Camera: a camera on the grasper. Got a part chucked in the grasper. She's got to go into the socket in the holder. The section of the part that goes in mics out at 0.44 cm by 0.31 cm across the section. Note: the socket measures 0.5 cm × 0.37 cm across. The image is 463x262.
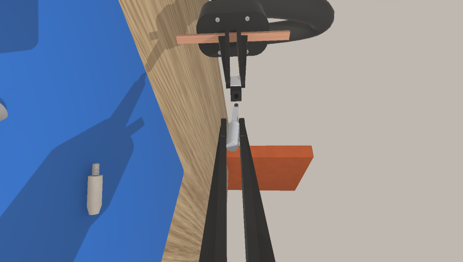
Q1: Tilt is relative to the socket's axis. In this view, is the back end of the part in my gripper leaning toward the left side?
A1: Yes
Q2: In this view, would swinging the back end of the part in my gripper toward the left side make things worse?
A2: Yes
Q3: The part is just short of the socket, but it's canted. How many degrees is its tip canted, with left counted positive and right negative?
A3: -6°
